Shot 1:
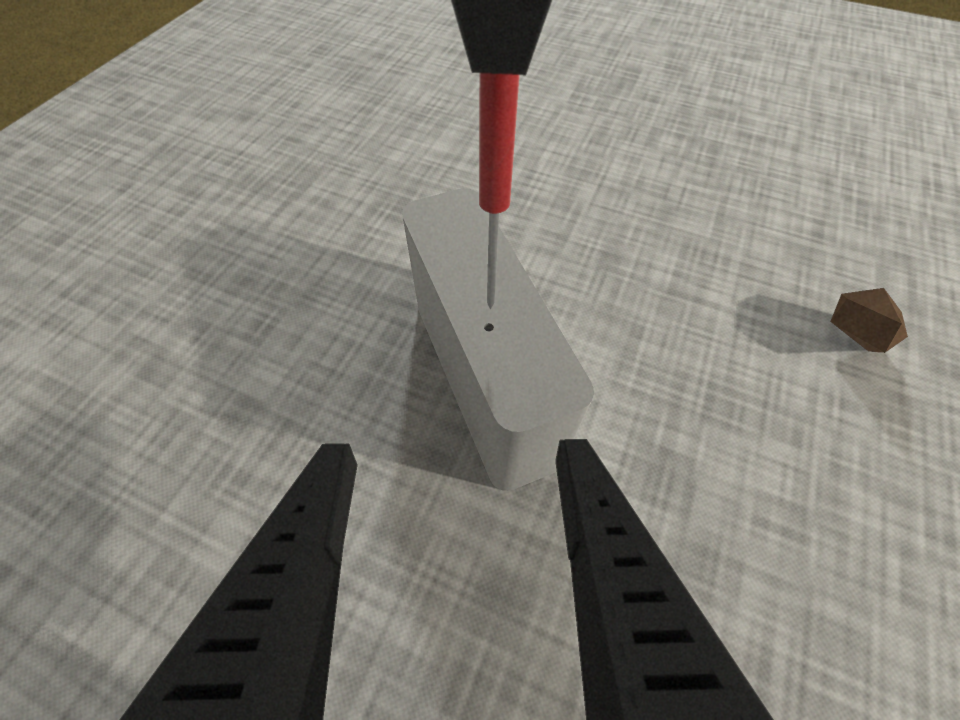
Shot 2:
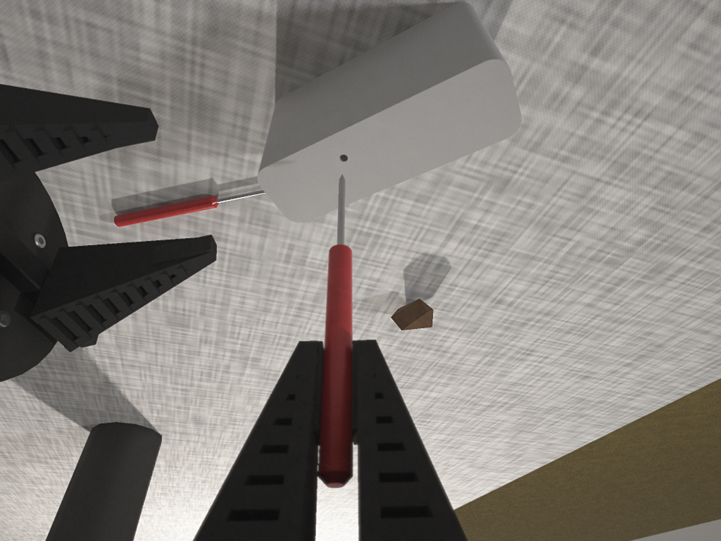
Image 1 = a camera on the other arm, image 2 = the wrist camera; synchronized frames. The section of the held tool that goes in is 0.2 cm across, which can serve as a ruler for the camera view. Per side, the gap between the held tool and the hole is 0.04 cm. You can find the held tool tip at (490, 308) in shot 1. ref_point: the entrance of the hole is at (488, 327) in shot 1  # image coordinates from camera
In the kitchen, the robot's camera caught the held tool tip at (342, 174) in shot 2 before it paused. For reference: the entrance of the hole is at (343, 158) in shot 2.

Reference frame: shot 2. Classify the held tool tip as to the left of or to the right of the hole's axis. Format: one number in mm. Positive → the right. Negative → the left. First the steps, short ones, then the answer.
Tip at (342, 174), hole at (343, 158)
Gap along the axis ≈ 9.0 mm
Pushed straight in, it lands at (342, 158)
Its miss has a component of 1.1 px to the left
Scale that way ≈ 2.99 px/mm
Offset = 1.1 / 2.99 = 0.4 mm
=> -0.4

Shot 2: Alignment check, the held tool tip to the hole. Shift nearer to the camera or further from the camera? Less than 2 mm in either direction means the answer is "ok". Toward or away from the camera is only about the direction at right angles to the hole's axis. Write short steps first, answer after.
Shot 2: tip at (342, 174), hole at (343, 158)
Shot 1: tip at (490, 308), hole at (488, 327)
Let g be the gap along the axis, d the offset away from shot 2's camera, and s the offset to the right in shot 2
s ≈ -0.4 mm
In shot 2 it looks 5.1 mm out along the axis: 0.55 g + 0.84 d = 5.1
In shot 1 it looks 0.3 mm across the axis (right is positive): 1.0 d + 0.09 s = 0.3
Solving: g = 8.8 mm, d = 0.3 mm
=> ok
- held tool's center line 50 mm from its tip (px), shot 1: (497, 133)
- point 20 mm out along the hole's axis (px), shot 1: (490, 279)
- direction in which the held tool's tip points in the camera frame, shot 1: [-0.01, 0.51, 0.86]
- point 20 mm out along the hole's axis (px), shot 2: (343, 195)
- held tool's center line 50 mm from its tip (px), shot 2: (339, 297)
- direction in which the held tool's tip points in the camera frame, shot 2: [-0.02, -0.74, 0.67]
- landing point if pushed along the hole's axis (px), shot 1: (489, 328)
